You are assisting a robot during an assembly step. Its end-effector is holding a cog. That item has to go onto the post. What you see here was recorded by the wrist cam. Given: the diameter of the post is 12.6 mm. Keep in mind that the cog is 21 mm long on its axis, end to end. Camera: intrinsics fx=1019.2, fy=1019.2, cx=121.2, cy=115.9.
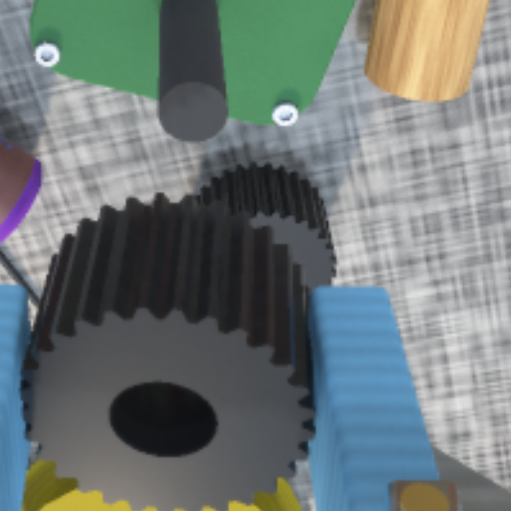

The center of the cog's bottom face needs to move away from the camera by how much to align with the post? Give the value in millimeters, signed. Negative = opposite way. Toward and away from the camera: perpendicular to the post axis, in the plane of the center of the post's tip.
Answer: 0.3
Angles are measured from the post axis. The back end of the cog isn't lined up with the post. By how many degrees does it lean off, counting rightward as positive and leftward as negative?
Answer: -5°
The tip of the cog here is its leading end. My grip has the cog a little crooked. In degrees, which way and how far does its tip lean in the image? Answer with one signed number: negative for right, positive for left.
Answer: -5°
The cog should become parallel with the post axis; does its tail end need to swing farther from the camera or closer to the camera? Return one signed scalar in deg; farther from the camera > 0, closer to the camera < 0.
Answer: -1
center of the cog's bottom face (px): (176, 298)
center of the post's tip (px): (193, 112)
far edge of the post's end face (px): (193, 142)
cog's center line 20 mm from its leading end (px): (163, 412)
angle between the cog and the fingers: 5°
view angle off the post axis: 31°
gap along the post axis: 49.9 mm
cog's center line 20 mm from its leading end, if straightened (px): (177, 409)
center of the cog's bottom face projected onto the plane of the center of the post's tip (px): (174, 112)
